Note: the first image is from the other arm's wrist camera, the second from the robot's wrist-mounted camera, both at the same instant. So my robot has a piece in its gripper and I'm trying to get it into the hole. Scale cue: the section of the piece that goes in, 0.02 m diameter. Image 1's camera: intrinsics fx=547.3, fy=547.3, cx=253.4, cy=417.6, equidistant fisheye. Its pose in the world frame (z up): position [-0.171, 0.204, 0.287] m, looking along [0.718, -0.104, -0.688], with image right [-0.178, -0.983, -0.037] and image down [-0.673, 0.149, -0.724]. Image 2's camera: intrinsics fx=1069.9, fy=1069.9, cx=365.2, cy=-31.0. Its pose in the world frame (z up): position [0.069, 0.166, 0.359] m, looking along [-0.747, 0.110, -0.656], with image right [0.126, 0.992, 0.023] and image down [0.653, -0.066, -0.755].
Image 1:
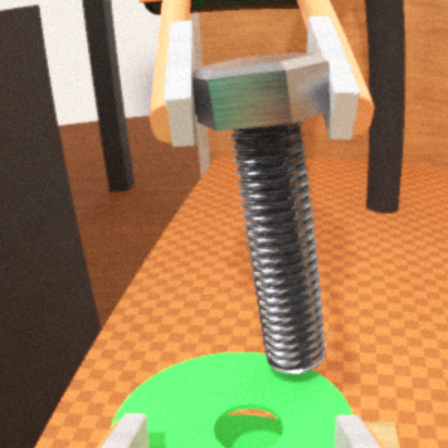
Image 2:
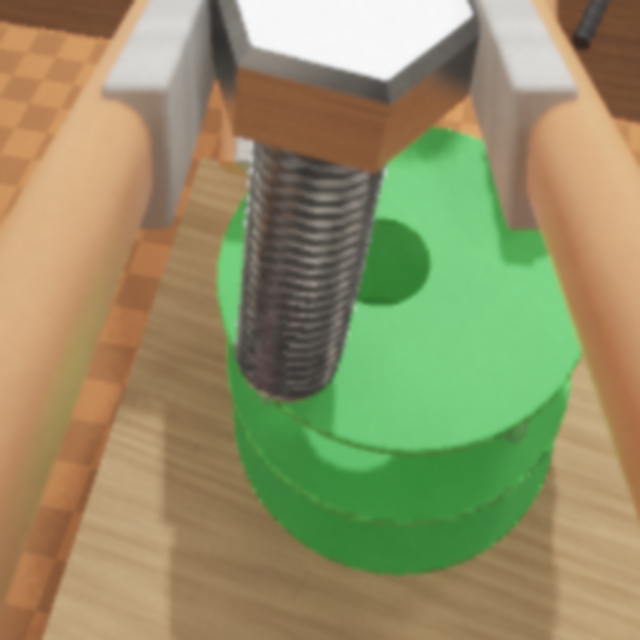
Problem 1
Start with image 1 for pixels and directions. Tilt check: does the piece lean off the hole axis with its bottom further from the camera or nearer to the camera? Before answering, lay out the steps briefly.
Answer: Bottom at (296, 357)
50 mm back along its center line: (278, 213)
If it were straight, that would be at (297, 214)
The difference has a component of 1.9 px further from the camera
At about 1.35 px/mm, that's 1.9 / 1.35 = 1.4 mm
Its rear end leans asin(1.4 / 50) = 2° that way, so its bottom points nearer to the camera
=> nearer
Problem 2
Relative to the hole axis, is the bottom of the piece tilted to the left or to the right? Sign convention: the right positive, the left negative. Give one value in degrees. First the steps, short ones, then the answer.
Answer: Bottom at (296, 357)
50 mm back along its center line: (278, 213)
If it were straight, that would be at (297, 214)
The difference has a component of 19.0 px to the left
At about 3.62 px/mm, that's 19.0 / 3.62 = 5.2 mm
Its rear end leans asin(5.2 / 50) = 6° that way, so its bottom points to the right
=> 6
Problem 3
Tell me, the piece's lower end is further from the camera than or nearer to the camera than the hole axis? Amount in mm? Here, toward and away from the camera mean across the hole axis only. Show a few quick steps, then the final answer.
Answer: Image 1: bottom at (296, 357), hole at (248, 427)
Image 2: bottom at (288, 351), hole at (379, 260)
Let g be the gap along the axis, d the offset away from image 1's camera, and s the offset to the right in image 1
s ≈ 15.3 mm
In image 1 it looks 21.8 mm out along the axis: 0.71 g + 0.7 d - 0.05 s = 21.8
In image 2 it looks -17.0 mm out along the axis: 0.56 g - 0.83 d + 0.01 s = -17.0
Solving: g = 6.8 mm, d = 25.3 mm
=> 25.3 mm further
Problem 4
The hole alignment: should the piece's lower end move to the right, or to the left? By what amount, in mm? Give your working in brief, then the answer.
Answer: Bottom at (296, 357), hole at (248, 427)
Gap along the axis ≈ 6.9 mm
Pushed straight in, it lands at (295, 373)
Its miss has a component of 48.3 px to the right
Scale that way ≈ 3.15 px/mm
Offset = 48.3 / 3.15 = 15.3 mm
=> 15.3 mm left
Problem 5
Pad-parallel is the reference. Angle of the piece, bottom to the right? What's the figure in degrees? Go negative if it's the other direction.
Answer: 6
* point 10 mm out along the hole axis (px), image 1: (247, 402)
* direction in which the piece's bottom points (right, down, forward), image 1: [0.14, 0.74, 0.66]
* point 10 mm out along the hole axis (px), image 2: (381, 231)
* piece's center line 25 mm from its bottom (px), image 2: (300, 279)
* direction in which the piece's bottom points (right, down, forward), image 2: [-0.13, 0.73, 0.68]
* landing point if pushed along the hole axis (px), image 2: (289, 371)
